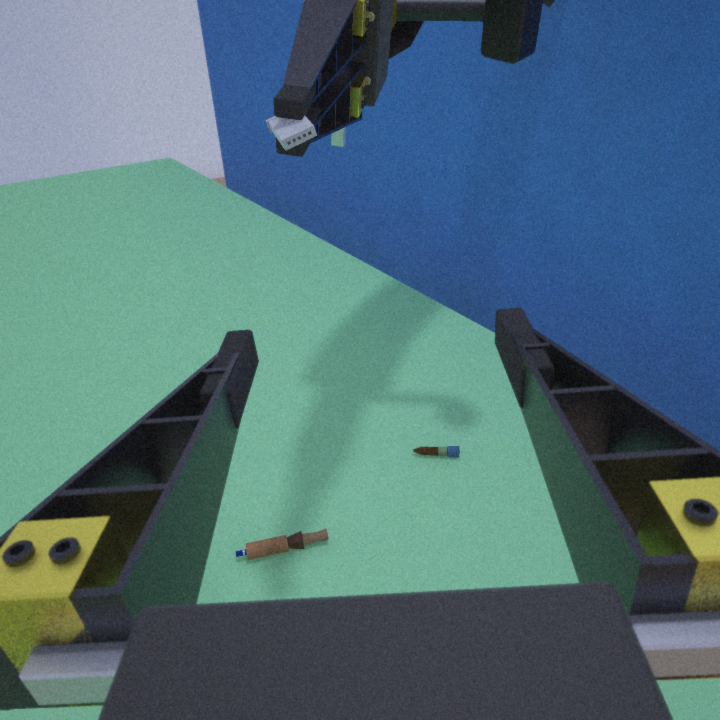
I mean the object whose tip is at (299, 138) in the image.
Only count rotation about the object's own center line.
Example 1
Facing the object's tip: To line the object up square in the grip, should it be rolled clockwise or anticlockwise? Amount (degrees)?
19° clockwise
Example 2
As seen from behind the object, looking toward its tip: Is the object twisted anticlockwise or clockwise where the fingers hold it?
Clockwise
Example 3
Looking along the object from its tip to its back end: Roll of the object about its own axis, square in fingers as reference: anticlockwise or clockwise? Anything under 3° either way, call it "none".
Anticlockwise
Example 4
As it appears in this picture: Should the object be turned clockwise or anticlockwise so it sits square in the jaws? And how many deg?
19° clockwise
